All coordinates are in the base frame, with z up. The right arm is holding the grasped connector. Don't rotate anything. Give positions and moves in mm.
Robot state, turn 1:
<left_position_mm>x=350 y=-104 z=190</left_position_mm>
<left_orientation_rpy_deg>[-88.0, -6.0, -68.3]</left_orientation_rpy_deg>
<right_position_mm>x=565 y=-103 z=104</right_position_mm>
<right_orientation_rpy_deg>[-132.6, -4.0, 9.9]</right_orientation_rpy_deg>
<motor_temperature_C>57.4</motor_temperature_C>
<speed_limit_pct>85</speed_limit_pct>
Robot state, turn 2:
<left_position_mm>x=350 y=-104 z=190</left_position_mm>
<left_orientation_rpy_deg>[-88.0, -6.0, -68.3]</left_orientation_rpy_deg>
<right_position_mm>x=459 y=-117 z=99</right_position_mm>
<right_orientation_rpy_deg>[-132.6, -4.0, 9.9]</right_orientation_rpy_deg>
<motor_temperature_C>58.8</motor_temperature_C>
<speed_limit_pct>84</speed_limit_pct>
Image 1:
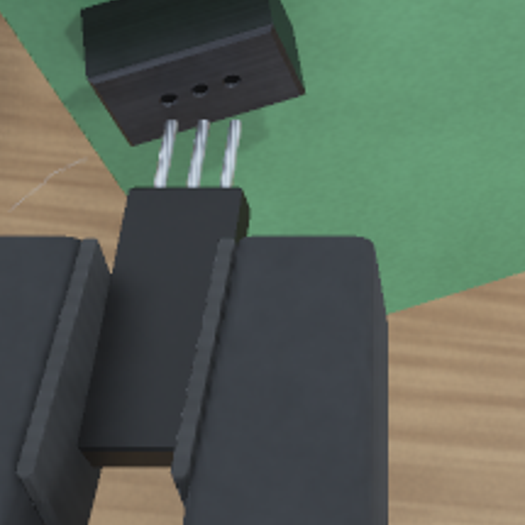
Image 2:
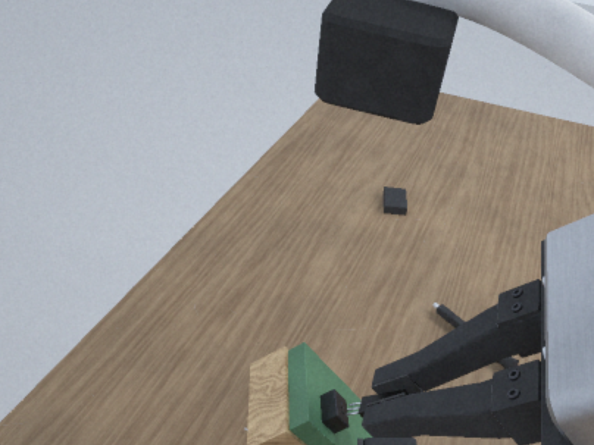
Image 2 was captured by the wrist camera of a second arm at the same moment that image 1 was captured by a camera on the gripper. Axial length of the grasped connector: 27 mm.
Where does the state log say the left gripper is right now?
x=350 y=-104 z=190

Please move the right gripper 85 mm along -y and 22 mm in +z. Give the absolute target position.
x=459 y=-202 z=121
